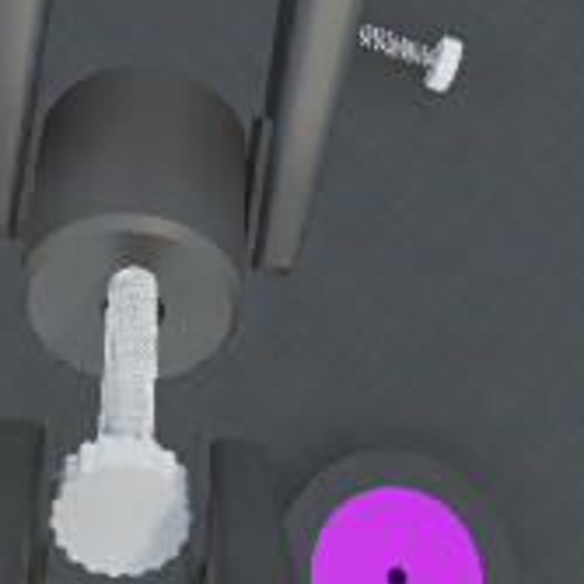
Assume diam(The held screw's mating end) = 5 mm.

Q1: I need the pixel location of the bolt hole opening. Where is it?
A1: (133, 310)
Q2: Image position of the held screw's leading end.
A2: (133, 287)
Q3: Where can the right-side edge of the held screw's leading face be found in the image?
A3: (157, 288)
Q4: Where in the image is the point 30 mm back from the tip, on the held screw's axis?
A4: (123, 472)
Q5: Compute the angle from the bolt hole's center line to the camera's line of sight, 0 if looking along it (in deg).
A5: 44°
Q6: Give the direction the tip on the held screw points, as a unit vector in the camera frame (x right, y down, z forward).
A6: [-0.01, -0.40, 0.92]
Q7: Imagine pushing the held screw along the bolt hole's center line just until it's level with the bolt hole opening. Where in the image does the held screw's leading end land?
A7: (135, 268)
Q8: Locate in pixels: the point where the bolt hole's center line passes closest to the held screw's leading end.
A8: (131, 329)
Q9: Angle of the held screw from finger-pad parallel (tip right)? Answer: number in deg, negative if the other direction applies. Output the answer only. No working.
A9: -1
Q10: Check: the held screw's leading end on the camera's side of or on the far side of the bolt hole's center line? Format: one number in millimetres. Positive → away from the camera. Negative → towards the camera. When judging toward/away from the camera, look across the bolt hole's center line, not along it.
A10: -6
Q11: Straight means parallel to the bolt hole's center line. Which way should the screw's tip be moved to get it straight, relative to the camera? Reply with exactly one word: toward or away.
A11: toward
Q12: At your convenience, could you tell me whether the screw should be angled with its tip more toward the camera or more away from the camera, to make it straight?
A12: Toward
